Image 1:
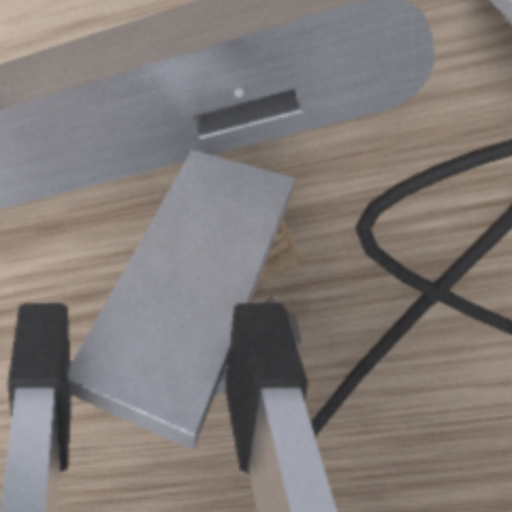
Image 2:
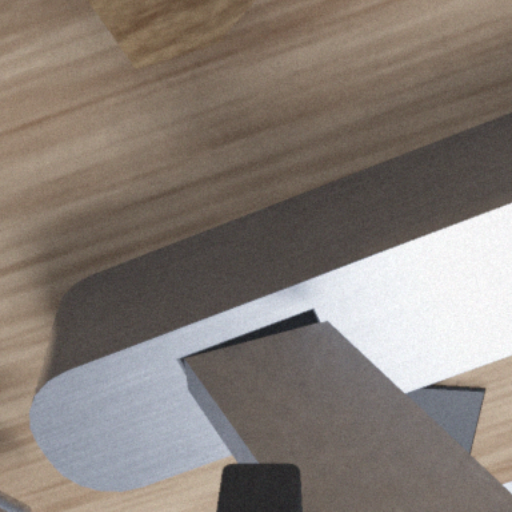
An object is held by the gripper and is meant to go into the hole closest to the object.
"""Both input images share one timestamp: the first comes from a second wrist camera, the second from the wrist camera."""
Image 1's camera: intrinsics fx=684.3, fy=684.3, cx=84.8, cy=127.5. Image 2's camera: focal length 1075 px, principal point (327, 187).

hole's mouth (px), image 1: (246, 114)
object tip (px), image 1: (241, 171)
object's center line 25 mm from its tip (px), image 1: (201, 255)
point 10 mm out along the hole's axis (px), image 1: (250, 138)
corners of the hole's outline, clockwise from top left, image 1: (192, 117), (294, 89), (300, 110), (200, 137)
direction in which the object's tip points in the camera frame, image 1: [0.45, -0.60, 0.66]
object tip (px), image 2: (258, 353)
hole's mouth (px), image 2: (252, 348)
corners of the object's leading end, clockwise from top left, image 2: (183, 357), (327, 319), (329, 350), (187, 389)
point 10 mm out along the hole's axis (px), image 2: (252, 388)
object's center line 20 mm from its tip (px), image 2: (314, 417)
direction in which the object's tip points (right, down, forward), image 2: [-0.42, -0.28, 0.86]
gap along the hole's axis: 11.6 mm
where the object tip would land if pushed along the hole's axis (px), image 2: (258, 308)
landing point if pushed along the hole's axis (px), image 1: (237, 142)
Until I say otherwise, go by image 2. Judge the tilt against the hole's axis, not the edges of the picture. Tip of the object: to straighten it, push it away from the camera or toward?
Toward
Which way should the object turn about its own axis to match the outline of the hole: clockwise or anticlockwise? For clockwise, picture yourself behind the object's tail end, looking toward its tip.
anticlockwise
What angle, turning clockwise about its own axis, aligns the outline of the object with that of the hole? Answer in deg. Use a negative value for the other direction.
-20
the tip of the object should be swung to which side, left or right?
right
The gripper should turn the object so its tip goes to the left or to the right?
So the tip goes to the right.
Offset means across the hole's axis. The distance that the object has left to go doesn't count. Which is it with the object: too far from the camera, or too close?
Too close to the camera, 7.5 mm.
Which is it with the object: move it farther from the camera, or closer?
Move it farther from the camera, 7.5 mm.
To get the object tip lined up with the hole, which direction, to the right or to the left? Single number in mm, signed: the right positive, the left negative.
-1.0
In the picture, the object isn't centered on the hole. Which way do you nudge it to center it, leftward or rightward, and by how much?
Leftward, 1.0 mm
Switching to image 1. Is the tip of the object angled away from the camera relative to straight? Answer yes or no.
no
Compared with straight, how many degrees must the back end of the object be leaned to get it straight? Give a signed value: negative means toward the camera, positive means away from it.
-4°
